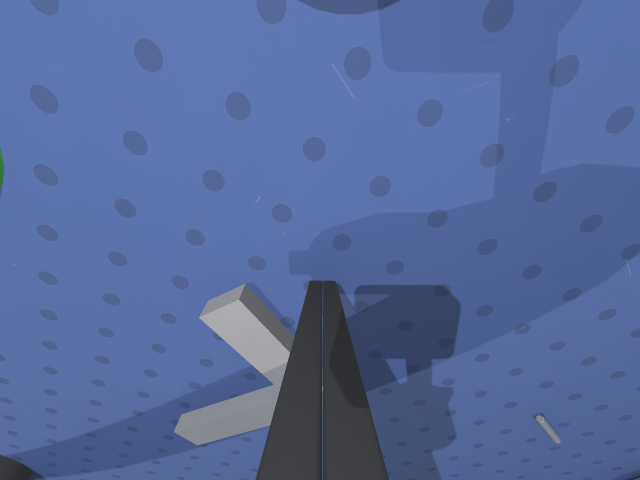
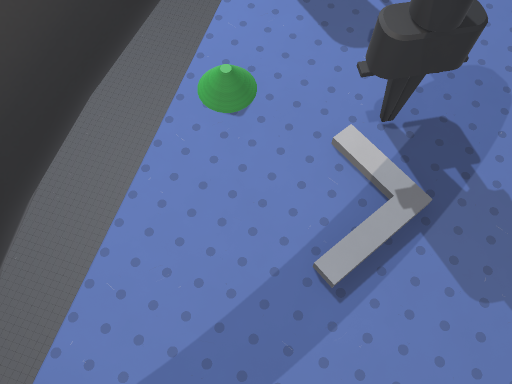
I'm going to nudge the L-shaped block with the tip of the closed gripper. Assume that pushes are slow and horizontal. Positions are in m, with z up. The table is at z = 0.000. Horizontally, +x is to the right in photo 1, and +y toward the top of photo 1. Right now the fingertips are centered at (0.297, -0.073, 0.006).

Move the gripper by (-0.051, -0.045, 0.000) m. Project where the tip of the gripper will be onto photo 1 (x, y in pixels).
(235, 343)

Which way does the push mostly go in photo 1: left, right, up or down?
left

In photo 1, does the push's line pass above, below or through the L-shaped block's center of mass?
Above it

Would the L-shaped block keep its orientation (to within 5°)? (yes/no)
no

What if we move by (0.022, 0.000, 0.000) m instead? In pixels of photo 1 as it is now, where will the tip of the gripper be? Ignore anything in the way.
(365, 286)

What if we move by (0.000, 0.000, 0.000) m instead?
(322, 285)
